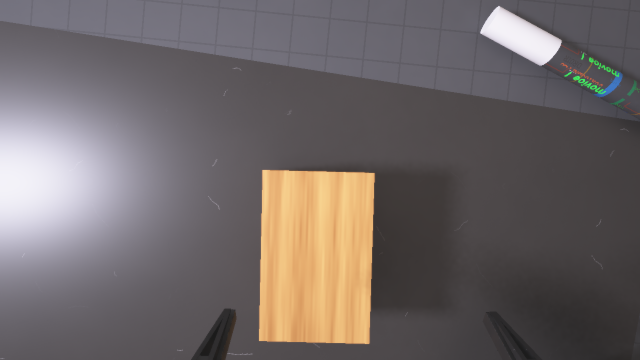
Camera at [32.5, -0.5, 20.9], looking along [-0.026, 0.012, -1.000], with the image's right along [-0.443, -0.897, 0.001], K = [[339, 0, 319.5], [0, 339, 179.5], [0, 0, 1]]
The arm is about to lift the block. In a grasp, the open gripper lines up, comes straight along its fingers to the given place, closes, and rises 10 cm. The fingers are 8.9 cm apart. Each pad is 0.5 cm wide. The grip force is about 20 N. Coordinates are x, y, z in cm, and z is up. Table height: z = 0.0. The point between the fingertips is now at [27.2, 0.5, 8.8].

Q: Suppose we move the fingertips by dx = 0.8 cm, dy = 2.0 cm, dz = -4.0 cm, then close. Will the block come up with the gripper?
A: No

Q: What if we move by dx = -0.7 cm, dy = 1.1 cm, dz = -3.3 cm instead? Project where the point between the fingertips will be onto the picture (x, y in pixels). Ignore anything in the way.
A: [335, 308]

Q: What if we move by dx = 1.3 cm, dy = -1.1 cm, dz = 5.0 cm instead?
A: [407, 342]
